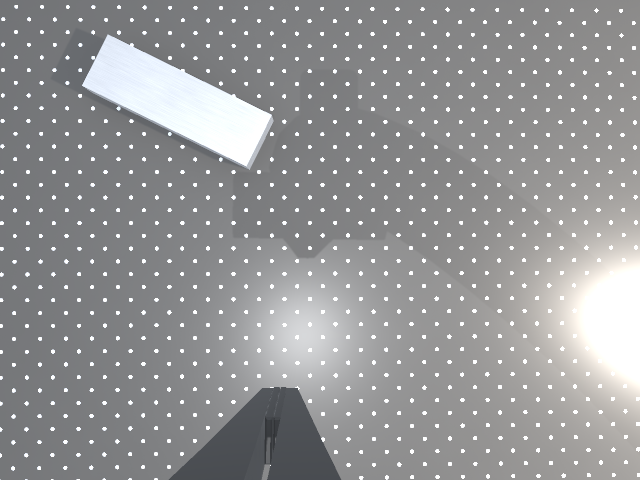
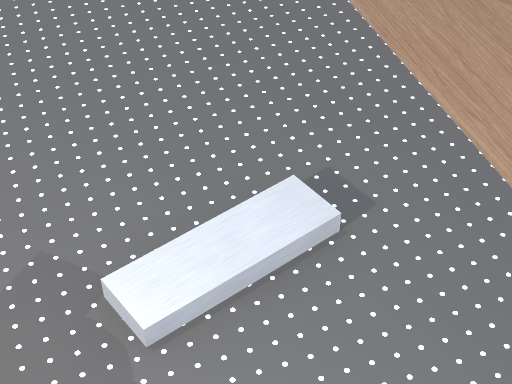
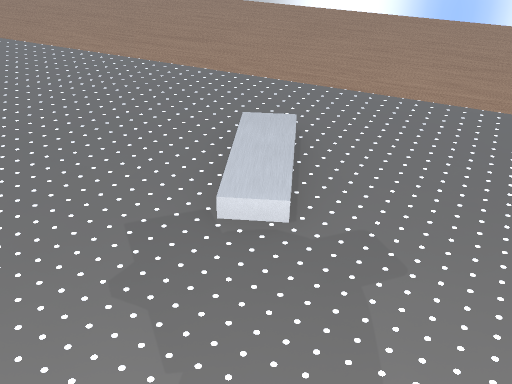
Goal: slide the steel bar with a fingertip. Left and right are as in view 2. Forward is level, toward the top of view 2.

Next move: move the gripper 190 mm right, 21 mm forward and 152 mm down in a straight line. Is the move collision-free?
Yes.
